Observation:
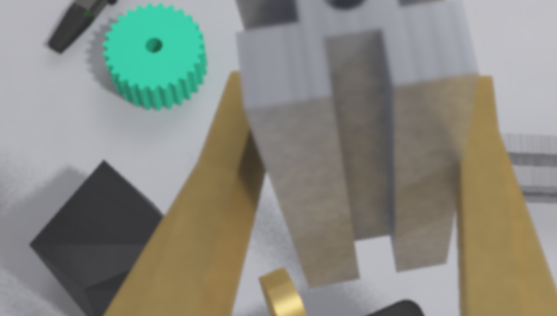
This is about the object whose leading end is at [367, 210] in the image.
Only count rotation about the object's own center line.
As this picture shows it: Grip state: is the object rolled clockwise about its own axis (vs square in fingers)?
No
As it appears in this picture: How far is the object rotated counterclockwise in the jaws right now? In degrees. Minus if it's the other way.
12
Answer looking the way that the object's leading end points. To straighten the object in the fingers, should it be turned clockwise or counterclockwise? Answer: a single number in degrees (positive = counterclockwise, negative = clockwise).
-12
